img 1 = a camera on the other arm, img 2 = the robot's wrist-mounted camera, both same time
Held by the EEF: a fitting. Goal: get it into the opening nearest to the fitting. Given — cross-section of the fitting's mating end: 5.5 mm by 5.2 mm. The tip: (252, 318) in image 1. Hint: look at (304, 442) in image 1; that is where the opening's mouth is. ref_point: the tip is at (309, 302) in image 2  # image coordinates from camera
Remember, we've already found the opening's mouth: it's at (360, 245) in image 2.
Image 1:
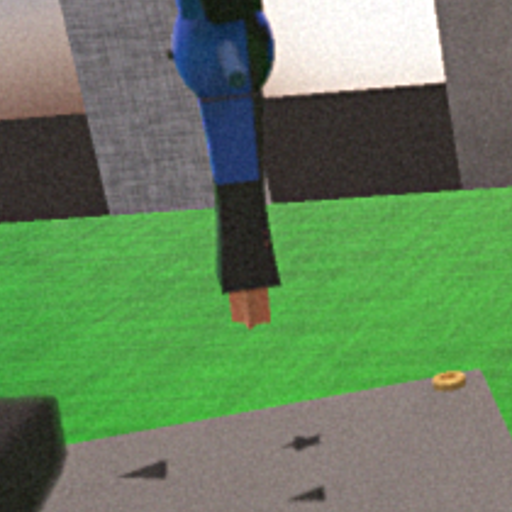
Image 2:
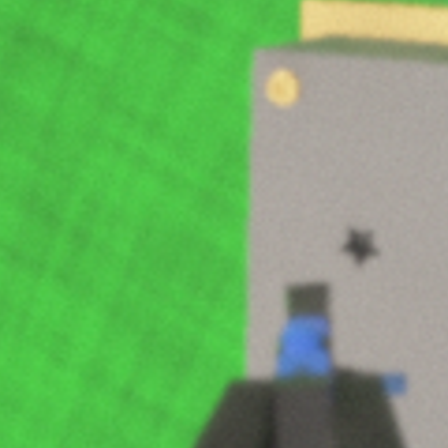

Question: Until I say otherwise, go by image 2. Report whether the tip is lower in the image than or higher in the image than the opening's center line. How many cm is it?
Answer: lower, 0.35 cm
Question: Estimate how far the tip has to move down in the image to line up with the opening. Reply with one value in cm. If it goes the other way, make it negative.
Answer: -0.35
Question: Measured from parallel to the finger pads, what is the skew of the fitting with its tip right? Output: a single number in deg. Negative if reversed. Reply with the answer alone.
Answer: -2
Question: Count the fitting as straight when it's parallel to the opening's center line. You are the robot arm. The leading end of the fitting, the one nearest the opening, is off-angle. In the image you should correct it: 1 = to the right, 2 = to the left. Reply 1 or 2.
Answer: 1
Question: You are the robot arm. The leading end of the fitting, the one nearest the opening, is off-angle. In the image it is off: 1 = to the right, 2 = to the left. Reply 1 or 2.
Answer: 2
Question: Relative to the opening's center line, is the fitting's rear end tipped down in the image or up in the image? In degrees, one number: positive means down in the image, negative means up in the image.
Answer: -4
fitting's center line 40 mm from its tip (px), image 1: (225, 62)
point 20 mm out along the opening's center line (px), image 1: (277, 311)
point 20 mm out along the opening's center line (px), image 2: (312, 279)
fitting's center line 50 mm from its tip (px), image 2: (305, 407)
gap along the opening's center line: 1.94 cm
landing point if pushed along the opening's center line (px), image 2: (355, 268)
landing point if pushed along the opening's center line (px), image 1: (279, 445)
